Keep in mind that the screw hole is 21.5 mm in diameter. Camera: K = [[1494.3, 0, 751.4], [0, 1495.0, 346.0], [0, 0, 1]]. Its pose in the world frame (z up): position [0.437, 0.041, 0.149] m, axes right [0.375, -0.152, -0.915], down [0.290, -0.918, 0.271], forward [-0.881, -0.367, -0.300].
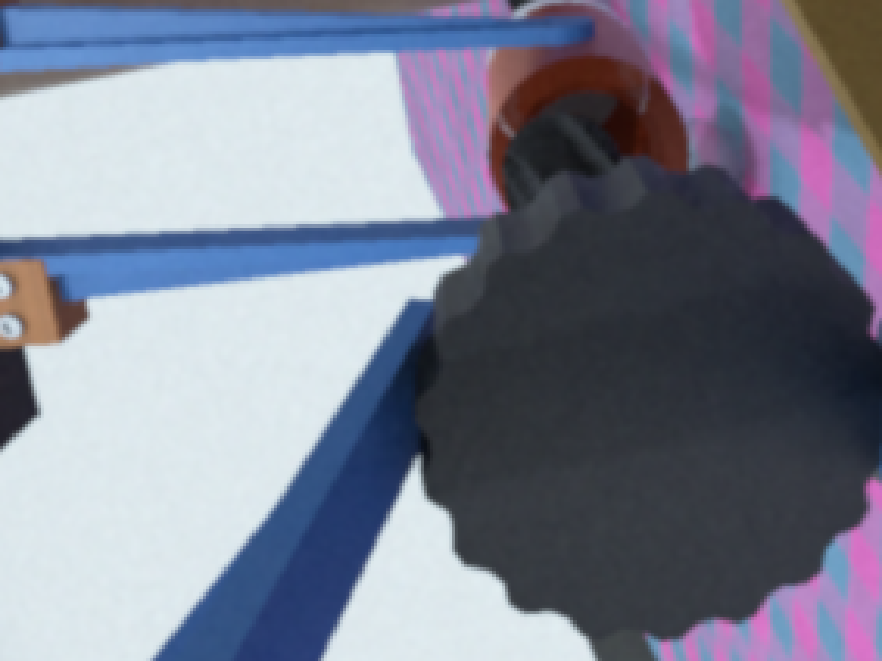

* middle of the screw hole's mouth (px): (590, 155)
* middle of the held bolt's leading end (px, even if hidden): (560, 168)
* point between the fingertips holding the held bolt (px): (661, 346)
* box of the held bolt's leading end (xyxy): [505, 114, 614, 220]
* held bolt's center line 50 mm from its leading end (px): (594, 253)
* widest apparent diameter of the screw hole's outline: 126 px
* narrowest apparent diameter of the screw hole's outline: 122 px
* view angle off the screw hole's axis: 13°
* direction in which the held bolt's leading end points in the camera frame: [-0.21, -0.34, 0.92]
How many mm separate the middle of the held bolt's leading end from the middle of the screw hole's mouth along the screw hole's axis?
Unclear from nearly end-on: roughly 0 to 26 mm. A side view would settle it.
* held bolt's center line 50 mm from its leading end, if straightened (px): (577, 253)
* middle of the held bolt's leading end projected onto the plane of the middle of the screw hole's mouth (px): (558, 159)
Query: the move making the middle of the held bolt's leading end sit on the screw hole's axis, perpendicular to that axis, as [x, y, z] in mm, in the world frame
[1.2, -0.4, -5.3]
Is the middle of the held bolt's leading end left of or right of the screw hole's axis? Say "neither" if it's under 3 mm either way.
left
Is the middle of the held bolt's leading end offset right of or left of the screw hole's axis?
left
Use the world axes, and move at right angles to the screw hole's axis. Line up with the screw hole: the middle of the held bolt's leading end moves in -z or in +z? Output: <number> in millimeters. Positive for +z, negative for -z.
-5.3
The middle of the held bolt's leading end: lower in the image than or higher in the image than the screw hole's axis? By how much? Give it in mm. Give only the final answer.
lower, 0.4 mm
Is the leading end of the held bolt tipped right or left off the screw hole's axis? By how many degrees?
left, 3°
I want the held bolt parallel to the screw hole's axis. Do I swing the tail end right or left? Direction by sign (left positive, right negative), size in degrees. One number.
3
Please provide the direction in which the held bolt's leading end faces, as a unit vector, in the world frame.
[-0.98, 0.01, -0.18]
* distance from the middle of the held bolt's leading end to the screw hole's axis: 5.4 mm
